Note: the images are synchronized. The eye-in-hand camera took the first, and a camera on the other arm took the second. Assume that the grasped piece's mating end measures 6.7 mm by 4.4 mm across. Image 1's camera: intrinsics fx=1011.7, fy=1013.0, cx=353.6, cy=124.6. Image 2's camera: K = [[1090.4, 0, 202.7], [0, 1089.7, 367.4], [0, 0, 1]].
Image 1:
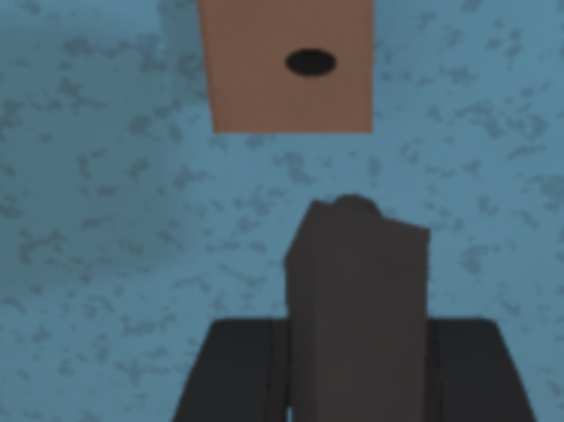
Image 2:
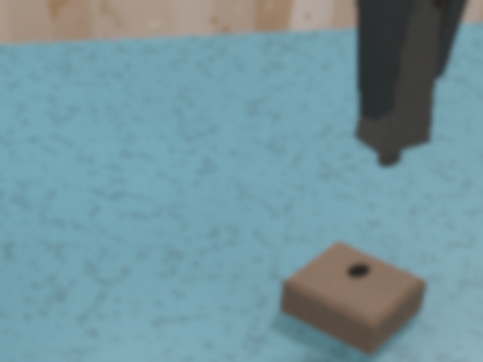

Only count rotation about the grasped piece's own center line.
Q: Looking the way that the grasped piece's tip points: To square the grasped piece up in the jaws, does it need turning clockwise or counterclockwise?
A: counterclockwise
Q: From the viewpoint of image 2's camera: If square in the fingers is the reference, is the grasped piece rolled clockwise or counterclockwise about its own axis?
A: clockwise
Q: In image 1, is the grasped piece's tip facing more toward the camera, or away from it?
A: away
